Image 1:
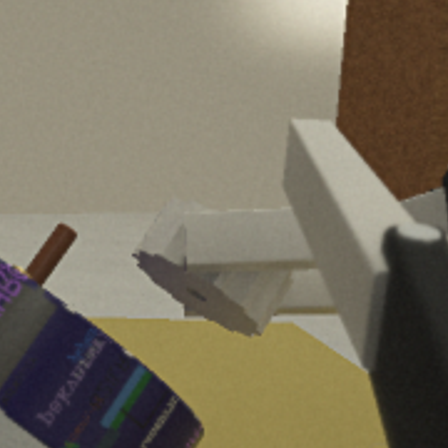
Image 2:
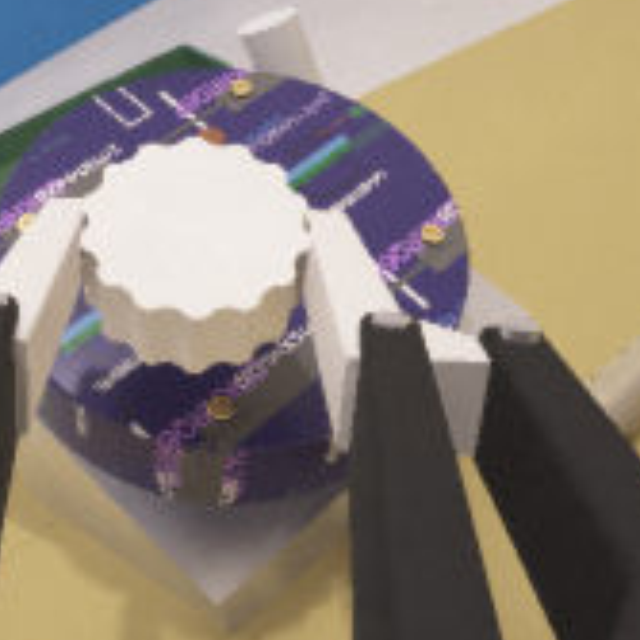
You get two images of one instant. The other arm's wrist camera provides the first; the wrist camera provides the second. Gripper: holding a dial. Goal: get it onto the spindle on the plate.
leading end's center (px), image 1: (195, 294)
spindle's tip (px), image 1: (69, 228)
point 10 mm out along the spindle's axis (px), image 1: (92, 195)
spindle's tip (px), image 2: (211, 136)
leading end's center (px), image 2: (193, 279)
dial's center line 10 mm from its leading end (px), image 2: (194, 241)
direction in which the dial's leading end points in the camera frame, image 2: [-0.03, 0.59, 0.80]
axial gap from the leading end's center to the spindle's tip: 2.5 mm
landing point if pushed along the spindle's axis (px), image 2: (192, 288)
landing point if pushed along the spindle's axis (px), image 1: (189, 303)

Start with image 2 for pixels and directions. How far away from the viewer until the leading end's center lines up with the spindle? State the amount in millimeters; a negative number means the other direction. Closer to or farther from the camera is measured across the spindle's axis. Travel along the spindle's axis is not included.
34.2
